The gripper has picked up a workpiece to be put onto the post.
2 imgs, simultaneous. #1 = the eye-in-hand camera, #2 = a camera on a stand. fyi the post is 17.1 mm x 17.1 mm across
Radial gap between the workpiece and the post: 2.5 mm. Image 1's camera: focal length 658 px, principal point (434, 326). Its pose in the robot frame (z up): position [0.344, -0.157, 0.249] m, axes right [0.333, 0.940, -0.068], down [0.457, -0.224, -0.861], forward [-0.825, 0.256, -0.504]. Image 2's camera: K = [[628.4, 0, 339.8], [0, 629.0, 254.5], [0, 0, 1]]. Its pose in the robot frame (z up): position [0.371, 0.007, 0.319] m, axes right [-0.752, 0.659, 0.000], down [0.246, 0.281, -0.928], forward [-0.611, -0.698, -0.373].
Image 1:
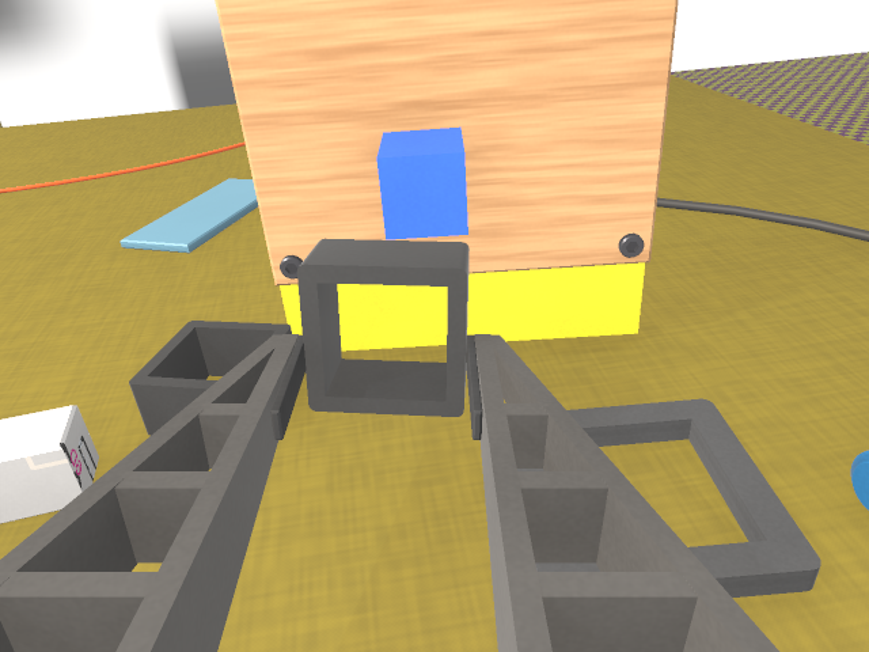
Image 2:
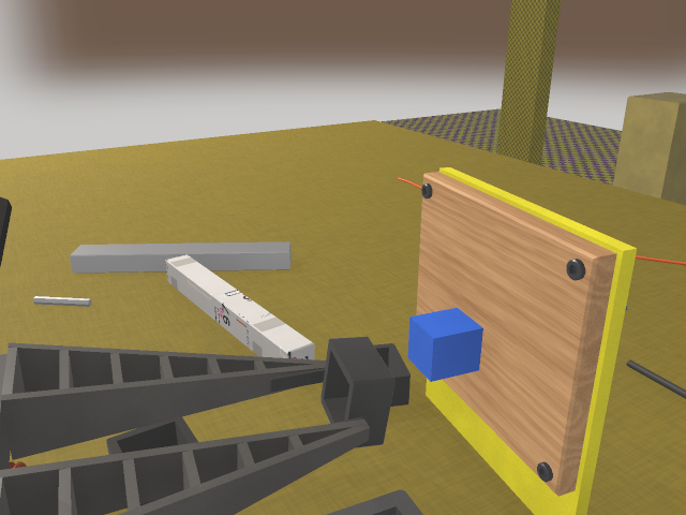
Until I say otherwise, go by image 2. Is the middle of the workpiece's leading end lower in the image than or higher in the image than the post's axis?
Lower

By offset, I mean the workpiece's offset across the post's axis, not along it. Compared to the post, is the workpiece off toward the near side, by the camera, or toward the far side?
Toward the far side, 16 mm.

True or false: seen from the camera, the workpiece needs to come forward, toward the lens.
True

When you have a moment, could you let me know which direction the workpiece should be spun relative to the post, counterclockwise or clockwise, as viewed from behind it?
Counterclockwise

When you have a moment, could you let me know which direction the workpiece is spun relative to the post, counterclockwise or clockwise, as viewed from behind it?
Clockwise

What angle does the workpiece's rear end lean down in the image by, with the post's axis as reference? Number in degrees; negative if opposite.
-7.4

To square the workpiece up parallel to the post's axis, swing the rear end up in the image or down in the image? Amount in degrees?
Down, 7.4°

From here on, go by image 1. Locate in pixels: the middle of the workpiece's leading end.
(394, 310)

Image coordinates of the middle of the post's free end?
(423, 197)

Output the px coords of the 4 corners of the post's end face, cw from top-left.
(376, 158), (464, 152), (468, 234), (385, 240)

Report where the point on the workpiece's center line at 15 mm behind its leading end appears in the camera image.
(383, 343)

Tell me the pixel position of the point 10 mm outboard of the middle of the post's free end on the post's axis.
(423, 215)

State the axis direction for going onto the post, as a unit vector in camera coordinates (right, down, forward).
[0.00, -0.50, 0.86]

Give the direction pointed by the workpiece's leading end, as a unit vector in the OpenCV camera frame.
[0.07, -0.41, 0.91]

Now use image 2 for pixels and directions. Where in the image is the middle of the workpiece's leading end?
(375, 389)

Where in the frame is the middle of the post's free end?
(420, 348)

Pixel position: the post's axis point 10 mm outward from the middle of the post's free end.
(394, 354)

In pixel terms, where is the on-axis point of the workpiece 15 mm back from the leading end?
(336, 392)

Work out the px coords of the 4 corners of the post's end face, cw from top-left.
(409, 316), (433, 338), (430, 381), (407, 357)

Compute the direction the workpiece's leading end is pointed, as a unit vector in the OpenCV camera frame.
[0.95, -0.01, 0.33]

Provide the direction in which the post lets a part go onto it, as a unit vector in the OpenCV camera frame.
[0.93, -0.14, 0.35]

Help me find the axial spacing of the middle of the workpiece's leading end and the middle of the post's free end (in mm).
14 mm

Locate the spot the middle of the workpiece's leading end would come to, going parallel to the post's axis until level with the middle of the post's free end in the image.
(408, 381)

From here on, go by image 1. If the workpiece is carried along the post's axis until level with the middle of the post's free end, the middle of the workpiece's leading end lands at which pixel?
(397, 279)

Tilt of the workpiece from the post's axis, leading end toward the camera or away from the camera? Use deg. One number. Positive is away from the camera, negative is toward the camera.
5.7

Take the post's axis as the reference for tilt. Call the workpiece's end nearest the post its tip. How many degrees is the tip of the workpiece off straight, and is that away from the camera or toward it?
5.7°, away from the camera
